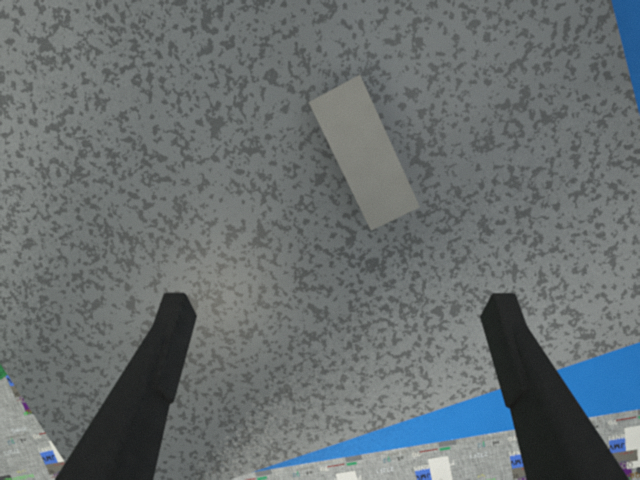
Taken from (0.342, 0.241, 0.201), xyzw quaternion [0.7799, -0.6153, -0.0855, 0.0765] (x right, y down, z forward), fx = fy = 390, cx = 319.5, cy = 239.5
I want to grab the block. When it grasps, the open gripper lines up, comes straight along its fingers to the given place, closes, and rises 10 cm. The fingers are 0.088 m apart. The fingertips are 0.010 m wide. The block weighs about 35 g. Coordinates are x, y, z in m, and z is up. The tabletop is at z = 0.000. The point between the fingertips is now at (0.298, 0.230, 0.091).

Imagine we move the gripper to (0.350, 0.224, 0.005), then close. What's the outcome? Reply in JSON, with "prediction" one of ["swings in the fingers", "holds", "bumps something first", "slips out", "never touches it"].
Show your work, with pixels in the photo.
Open fingertips: (282, 144) and (464, 141)
Their height above the table: 0.005 m
Way in: clear.
The fingers overlap it by 0.028 m from their tips.
Width at the pads: 0.036 m
Once gripped, the pads press on it head-on.
Weight: about 35 g
Center of mass: (363, 155)
The pads can hold that.
Answer: {"prediction": "holds"}
